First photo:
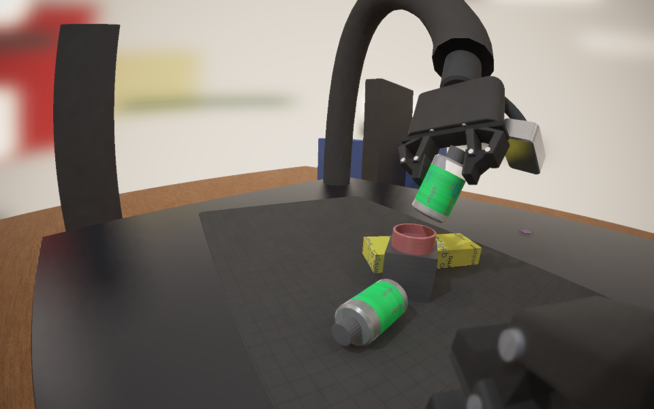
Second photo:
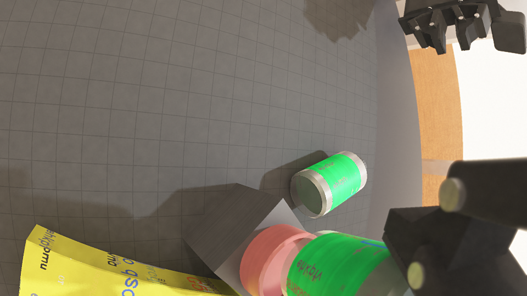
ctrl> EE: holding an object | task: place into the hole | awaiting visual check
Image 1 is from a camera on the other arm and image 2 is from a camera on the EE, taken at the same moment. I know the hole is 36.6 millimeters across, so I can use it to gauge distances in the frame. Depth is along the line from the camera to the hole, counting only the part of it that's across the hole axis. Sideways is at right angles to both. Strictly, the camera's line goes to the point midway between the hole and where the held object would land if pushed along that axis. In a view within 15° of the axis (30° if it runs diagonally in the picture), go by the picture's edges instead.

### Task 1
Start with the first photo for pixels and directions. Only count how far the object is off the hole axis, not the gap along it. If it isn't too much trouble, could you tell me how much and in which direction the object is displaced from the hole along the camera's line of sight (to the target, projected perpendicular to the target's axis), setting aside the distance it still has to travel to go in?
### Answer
3.7 mm toward the camera
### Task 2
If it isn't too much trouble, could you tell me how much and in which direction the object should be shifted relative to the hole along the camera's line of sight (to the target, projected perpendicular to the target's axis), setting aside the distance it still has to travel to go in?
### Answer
3.7 mm away from the camera
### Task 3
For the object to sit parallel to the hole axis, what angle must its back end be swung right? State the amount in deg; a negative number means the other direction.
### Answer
-20
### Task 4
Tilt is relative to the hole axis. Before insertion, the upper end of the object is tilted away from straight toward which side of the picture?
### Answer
Right
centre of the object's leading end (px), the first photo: (427, 215)
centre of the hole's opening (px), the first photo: (414, 230)
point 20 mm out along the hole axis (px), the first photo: (417, 209)
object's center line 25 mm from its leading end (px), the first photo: (440, 189)
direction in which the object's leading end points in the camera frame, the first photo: [-0.39, 0.89, 0.24]
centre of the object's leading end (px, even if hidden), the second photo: (319, 271)
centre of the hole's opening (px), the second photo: (295, 274)
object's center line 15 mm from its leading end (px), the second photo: (340, 283)
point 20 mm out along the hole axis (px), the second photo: (327, 292)
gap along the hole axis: 17.0 mm
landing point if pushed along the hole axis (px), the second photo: (291, 257)
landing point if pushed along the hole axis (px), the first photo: (425, 233)
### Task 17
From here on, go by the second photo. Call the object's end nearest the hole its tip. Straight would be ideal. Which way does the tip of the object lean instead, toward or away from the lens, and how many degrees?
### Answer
Away from the lens, 21°
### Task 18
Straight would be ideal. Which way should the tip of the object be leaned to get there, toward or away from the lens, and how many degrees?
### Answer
Toward the lens, 21°
